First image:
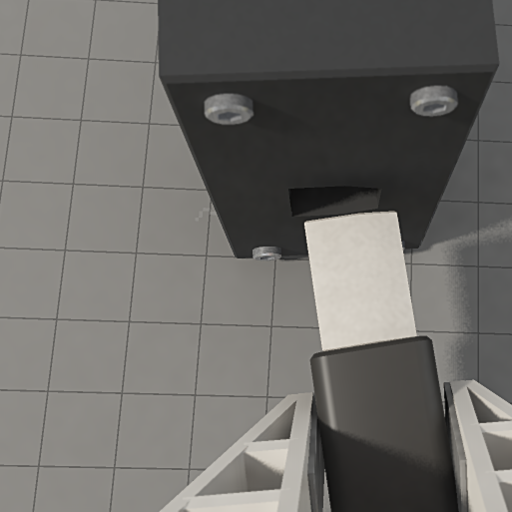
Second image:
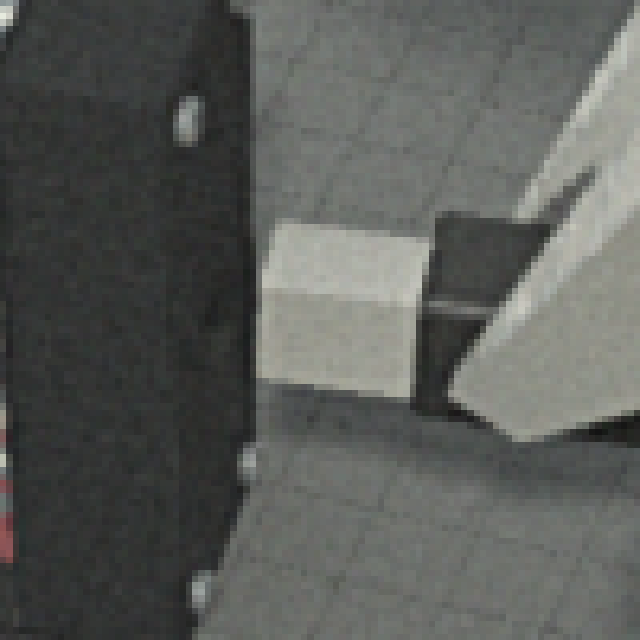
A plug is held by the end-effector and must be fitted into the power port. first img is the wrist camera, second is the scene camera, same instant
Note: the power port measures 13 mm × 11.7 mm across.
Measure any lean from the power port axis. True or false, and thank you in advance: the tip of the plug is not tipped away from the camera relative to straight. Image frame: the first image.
True

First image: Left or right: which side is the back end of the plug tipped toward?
Right

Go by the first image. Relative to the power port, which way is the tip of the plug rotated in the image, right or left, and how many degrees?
Left, 5 degrees

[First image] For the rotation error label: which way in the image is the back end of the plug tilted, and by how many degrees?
Right, 5°

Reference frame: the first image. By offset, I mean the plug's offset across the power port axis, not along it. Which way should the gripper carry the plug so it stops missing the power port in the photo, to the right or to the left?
It should carry it to the left.

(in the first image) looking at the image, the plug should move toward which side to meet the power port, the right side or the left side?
the left side

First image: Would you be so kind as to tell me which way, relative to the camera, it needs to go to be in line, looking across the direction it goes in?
Away from the camera

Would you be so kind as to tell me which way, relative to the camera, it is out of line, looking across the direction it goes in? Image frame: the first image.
Toward the camera

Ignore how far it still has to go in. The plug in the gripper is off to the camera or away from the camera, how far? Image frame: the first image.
To the camera, 4.7 mm.
